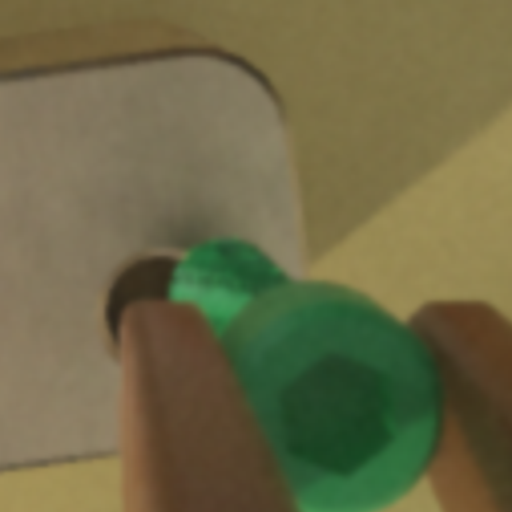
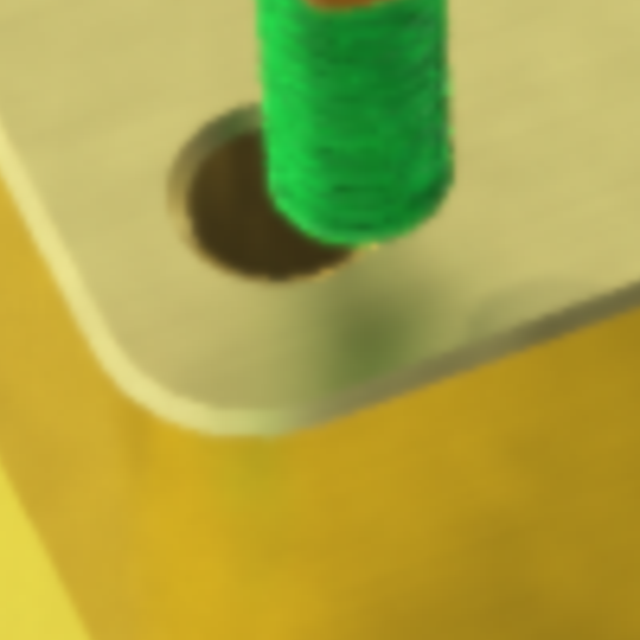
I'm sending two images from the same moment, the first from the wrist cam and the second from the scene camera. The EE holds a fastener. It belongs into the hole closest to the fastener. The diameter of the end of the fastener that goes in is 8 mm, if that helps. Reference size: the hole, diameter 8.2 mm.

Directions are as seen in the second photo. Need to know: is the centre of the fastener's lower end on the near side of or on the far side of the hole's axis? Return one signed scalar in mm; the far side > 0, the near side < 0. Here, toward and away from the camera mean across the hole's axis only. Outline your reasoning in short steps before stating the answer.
The second photo: leading end at (361, 173), hole at (281, 191)
The first photo: leading end at (224, 290), hole at (161, 313)
Let g be the gap along the axis, d the offset away from the second photo's camera, and s the offset to the right in the second photo
s ≈ 3.4 mm
In the second photo it looks 0.5 mm out along the axis: 0.61 g + 0.8 d - 0.01 s = 0.5
In the first photo it looks 1.1 mm out along the axis: 0.24 g - 0.69 d - 0.68 s = 1.1
Solving: g = 5.1 mm, d = -3.2 mm
=> -3.2
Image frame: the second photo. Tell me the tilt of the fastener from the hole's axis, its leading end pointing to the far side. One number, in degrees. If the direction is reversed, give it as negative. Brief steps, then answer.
Leading end at (361, 173)
10 mm back along its center line: (353, 28)
If it were straight, that would be at (351, 25)
The difference has a component of 2.9 px to the near side
At about 19.29 px/mm, that's 2.9 / 19.29 = 0.2 mm
Its rear end leans asin(0.2 / 10) = 1° that way, so its leading end points to the far side
=> +1
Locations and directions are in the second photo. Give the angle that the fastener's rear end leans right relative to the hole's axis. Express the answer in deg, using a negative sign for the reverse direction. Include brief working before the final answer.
Leading end at (361, 173)
10 mm back along its center line: (353, 28)
If it were straight, that would be at (351, 25)
The difference has a component of 1.2 px right
At about 24.49 px/mm, that's 1.2 / 24.49 = 0.0 mm
Its rear end leans asin(0.0 / 10) = 0° that way
=> 0
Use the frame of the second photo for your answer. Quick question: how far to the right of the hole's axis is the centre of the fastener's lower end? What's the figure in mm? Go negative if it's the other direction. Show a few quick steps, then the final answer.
Leading end at (361, 173), hole at (281, 191)
Gap along the axis ≈ 5.0 mm
Pushed straight in, it lands at (365, 245)
Its miss has a component of 80.1 px right
Scale that way ≈ 23.67 px/mm
Offset = 80.1 / 23.67 = 3.4 mm
=> +3.4
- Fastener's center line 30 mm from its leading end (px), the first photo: (316, 390)
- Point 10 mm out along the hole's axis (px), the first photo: (181, 343)
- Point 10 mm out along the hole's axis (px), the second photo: (270, 45)
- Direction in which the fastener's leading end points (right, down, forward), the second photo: [-0.01, 0.53, 0.85]
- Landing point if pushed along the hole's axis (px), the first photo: (213, 277)
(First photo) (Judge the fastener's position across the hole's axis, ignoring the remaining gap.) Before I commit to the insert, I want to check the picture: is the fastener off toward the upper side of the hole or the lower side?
It's off toward the upper side in the picture.
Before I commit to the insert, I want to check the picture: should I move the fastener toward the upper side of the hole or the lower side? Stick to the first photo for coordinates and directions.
Move it toward the lower side in the picture.
